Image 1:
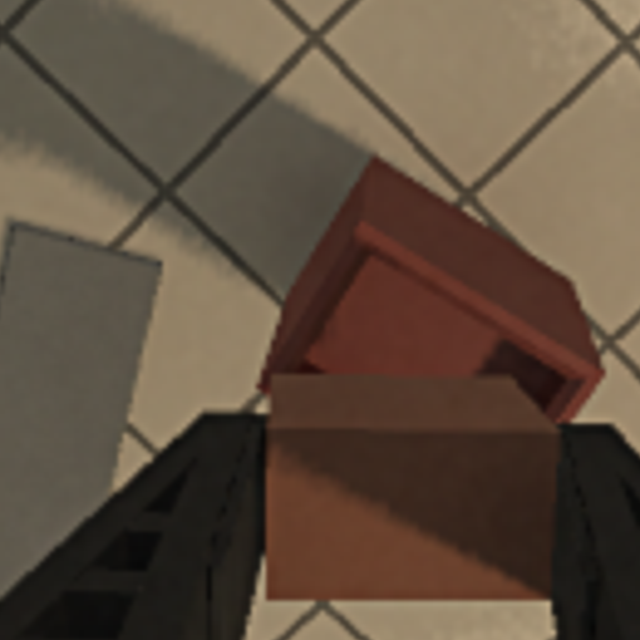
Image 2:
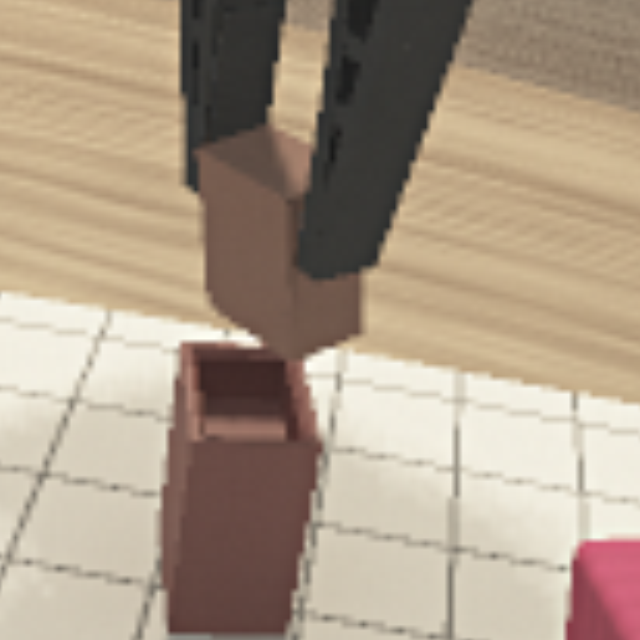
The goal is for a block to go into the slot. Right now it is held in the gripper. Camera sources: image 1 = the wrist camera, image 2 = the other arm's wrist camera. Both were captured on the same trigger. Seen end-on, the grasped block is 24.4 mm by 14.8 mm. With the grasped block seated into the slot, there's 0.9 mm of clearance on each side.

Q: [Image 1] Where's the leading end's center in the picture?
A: (390, 447)
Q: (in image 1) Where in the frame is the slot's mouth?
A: (430, 381)
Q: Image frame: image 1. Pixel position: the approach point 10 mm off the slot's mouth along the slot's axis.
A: (431, 409)
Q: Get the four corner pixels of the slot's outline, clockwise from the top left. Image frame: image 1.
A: (370, 257), (569, 381), (488, 498), (291, 381)
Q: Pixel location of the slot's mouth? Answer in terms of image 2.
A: (248, 390)
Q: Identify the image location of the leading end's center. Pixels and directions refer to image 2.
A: (284, 319)
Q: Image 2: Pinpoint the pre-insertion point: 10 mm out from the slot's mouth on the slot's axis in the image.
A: (255, 342)
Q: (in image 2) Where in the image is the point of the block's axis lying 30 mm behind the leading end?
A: (277, 160)
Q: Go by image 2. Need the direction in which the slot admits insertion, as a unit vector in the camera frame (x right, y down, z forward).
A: [-0.11, 0.81, 0.58]
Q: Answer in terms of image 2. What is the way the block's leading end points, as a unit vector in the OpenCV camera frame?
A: [0.06, 0.80, 0.60]
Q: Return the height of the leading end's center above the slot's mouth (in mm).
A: 16 mm
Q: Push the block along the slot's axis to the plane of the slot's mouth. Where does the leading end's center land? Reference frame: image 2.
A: (271, 399)
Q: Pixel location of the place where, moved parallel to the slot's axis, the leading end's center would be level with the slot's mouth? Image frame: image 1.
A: (393, 397)
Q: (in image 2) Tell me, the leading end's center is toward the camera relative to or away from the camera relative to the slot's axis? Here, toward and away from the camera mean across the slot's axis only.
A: Toward
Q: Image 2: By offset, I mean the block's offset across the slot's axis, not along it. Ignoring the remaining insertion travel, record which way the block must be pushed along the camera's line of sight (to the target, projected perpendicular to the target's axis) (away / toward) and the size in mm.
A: Away, 2 mm
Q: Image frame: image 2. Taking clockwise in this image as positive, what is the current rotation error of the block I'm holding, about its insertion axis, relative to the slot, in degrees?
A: -30°
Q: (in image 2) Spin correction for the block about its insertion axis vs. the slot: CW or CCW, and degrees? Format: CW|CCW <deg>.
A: CW 30
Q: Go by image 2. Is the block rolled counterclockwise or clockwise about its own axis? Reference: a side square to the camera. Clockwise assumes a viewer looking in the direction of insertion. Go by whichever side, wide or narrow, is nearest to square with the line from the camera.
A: Counterclockwise
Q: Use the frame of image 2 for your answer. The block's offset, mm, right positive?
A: 4 mm
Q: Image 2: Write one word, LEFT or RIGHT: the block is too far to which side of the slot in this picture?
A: RIGHT
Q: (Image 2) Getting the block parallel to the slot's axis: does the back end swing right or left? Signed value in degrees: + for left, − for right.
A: -9
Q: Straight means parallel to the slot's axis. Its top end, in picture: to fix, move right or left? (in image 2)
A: right
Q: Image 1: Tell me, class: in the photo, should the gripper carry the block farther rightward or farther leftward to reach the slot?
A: It should carry it farther rightward.
